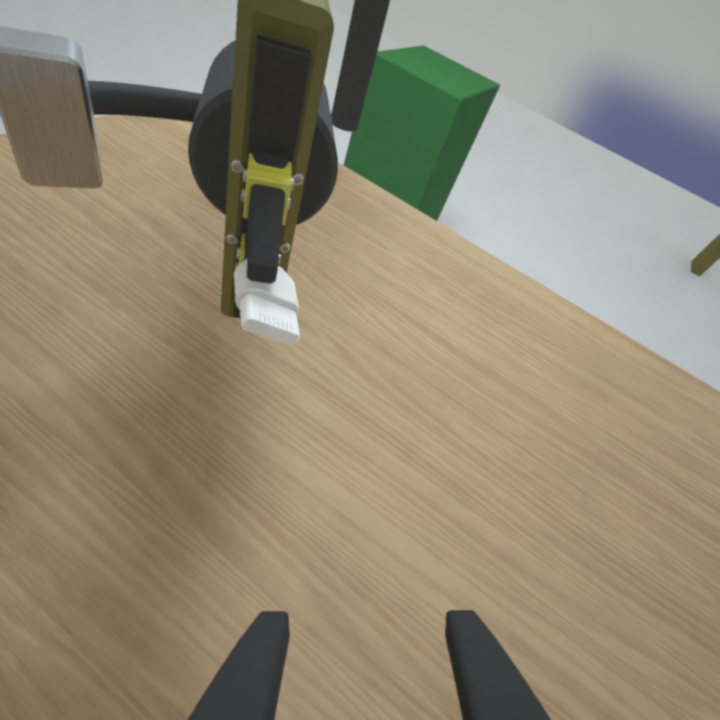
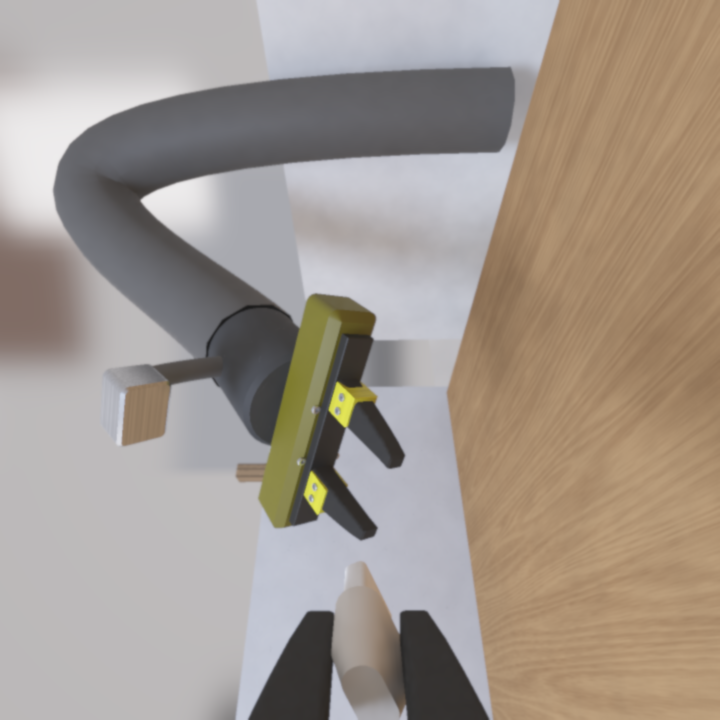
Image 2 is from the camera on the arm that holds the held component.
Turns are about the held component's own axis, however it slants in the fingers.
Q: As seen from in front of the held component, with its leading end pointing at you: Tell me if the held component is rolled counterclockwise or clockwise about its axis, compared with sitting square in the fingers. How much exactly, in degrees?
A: 24° clockwise

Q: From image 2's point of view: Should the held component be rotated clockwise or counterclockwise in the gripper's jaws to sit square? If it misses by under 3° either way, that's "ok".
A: Clockwise

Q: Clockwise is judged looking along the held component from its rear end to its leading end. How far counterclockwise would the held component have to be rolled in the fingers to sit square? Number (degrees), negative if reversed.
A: -24
